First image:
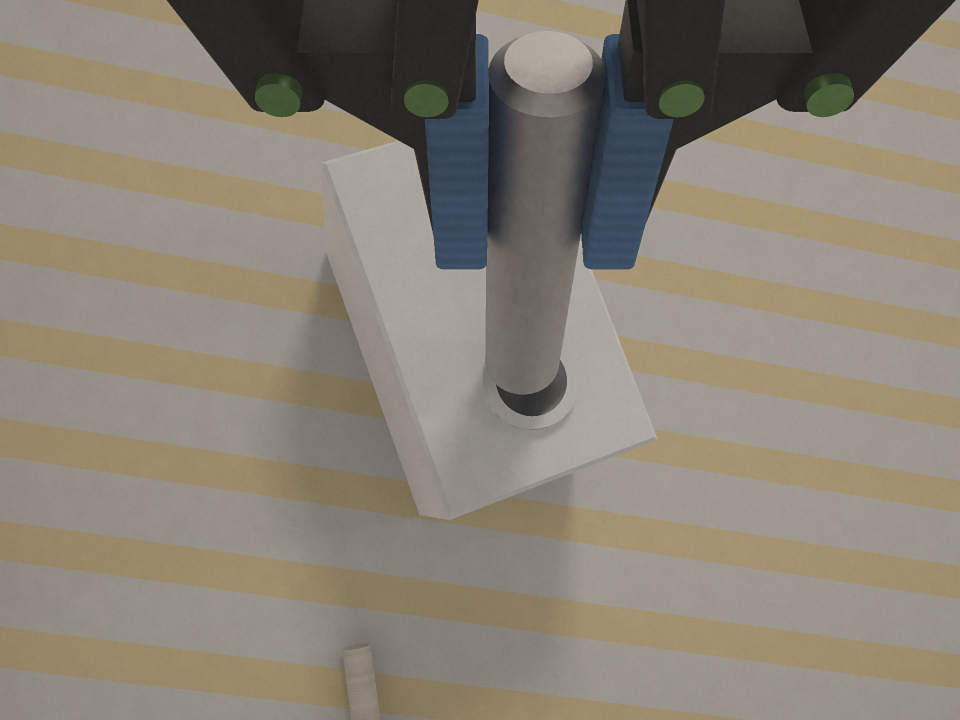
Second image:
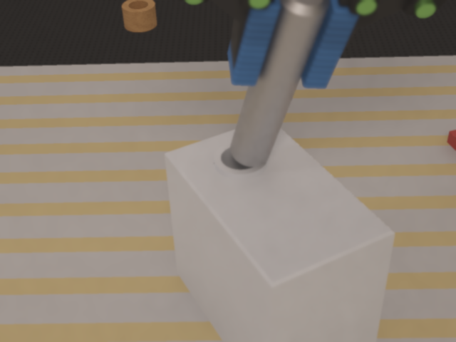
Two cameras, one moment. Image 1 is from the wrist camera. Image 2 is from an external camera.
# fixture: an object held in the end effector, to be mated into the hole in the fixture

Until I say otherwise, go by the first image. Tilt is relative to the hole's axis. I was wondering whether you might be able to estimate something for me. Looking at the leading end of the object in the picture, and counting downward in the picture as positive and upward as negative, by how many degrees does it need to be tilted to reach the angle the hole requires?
-20°

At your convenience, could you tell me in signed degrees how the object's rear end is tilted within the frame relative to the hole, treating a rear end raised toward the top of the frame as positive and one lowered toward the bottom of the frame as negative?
+20°

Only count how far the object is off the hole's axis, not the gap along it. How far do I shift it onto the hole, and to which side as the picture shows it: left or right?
2 mm to the right

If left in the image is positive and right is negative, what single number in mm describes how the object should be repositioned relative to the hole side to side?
-2 mm

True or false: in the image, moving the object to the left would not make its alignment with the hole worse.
False

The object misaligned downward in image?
No

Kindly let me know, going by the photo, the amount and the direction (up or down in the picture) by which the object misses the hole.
Up, 2 mm

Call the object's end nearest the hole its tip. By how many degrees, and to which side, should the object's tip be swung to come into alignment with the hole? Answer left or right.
9 degrees, left

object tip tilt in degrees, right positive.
9

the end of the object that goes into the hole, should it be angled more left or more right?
left
